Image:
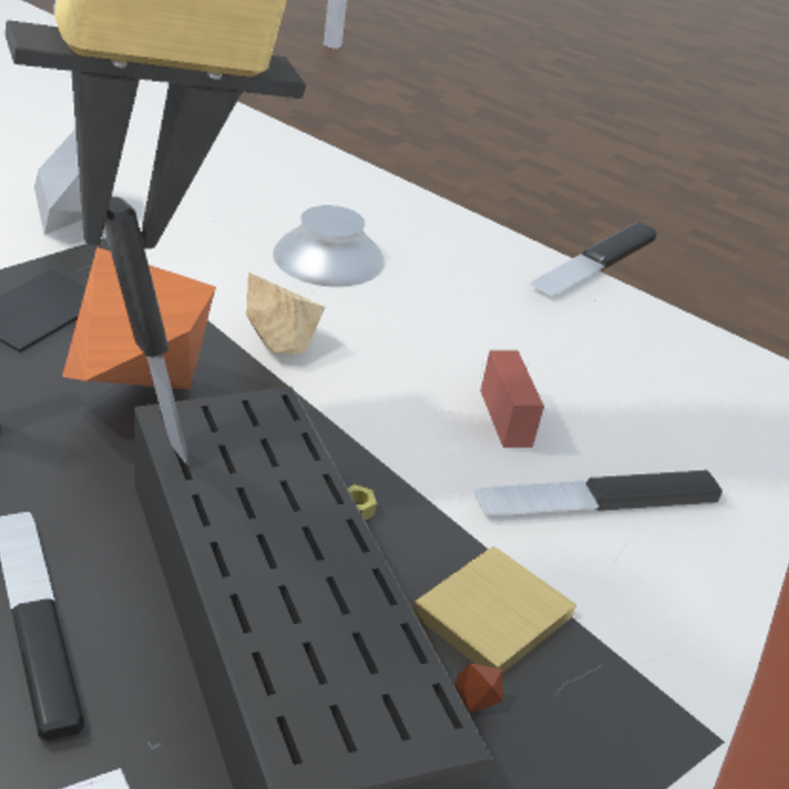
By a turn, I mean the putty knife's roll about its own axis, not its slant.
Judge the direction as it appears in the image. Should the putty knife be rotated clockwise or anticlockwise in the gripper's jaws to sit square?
Clockwise
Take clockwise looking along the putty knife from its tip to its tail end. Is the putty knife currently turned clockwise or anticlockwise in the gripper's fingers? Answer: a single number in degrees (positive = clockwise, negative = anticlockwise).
9
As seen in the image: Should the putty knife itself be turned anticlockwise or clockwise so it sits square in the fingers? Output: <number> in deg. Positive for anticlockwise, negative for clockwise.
-9
